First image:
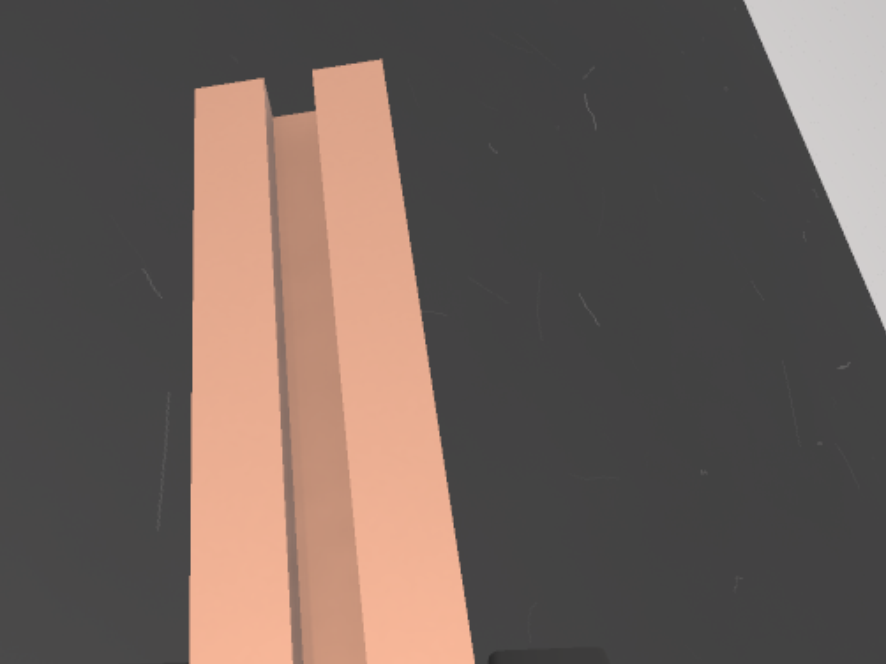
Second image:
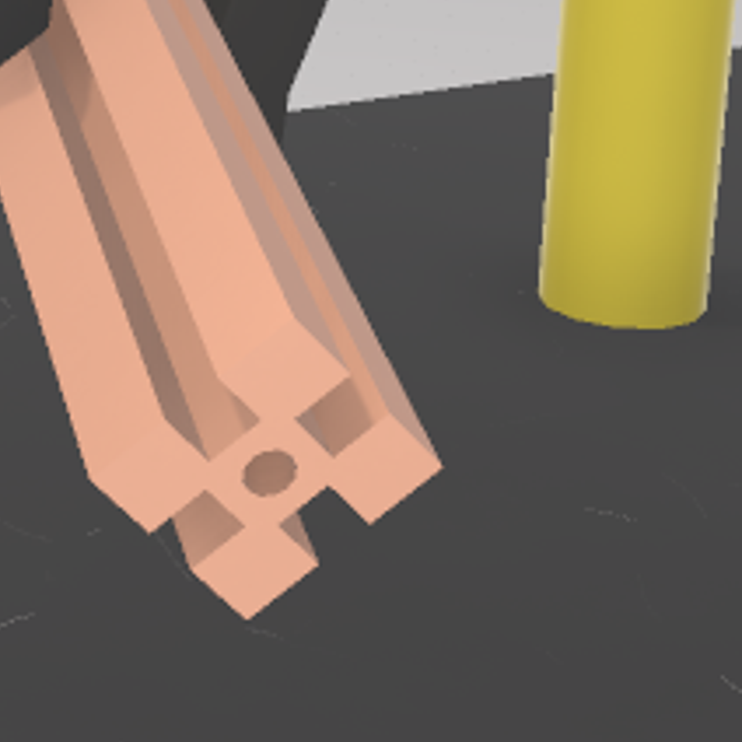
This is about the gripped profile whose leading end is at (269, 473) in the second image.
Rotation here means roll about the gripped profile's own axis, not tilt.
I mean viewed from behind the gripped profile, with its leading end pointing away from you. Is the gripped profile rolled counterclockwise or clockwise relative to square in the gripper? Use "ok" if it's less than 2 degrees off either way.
counterclockwise

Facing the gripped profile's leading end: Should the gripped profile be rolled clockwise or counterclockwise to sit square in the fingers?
counterclockwise

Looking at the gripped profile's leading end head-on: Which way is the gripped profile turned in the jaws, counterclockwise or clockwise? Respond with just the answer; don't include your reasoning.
clockwise
